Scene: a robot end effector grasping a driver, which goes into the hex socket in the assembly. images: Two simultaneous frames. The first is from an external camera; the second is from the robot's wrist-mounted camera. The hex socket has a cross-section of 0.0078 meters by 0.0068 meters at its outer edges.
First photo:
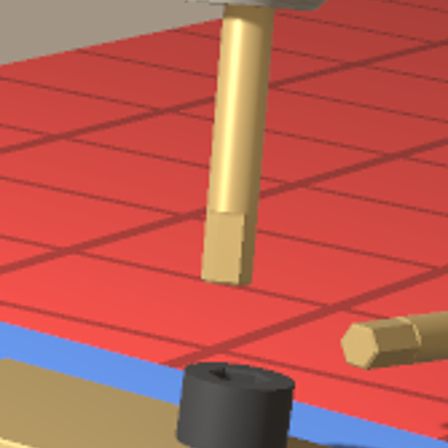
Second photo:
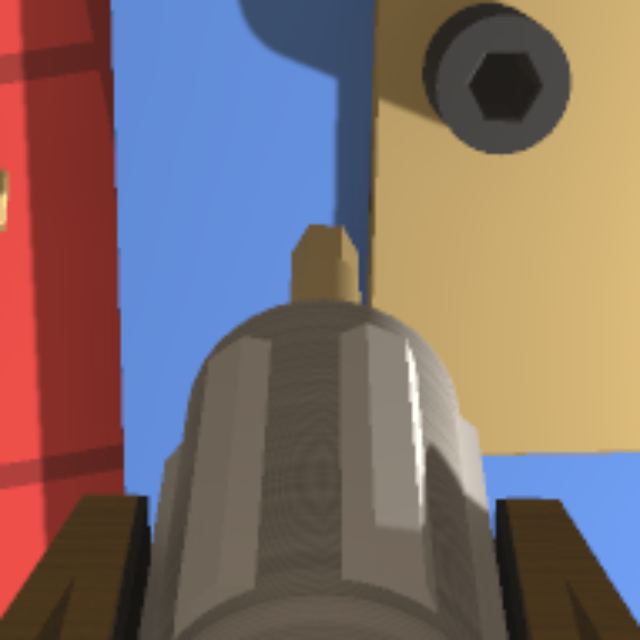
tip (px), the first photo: (226, 284)
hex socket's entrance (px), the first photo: (239, 375)
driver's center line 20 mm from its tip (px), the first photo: (238, 140)
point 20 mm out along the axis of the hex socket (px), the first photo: (258, 230)
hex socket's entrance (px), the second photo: (504, 86)
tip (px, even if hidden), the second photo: (325, 251)
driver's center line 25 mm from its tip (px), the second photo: (324, 347)
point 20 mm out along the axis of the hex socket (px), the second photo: (543, 121)
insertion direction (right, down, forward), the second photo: [-0.16, -0.41, 0.90]
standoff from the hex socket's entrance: 7.1 mm
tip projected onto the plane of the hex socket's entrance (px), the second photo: (318, 234)
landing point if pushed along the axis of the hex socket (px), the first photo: (219, 333)

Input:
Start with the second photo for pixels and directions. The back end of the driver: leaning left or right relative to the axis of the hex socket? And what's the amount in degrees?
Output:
left, 7°

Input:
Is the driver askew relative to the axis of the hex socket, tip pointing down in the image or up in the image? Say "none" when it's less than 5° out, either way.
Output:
up

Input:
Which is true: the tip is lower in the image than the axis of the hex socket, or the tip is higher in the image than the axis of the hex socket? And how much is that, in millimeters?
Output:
lower, 15.5 mm

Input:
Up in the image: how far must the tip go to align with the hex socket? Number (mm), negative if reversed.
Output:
15.5

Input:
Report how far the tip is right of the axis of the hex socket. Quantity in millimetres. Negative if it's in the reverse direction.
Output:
-20.6

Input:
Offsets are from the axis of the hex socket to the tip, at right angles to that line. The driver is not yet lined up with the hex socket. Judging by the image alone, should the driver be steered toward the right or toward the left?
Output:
Toward the right

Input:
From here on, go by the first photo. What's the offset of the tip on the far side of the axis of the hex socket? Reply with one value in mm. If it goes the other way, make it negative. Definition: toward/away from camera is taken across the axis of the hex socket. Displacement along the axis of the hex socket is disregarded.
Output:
25.6

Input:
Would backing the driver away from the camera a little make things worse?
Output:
Yes
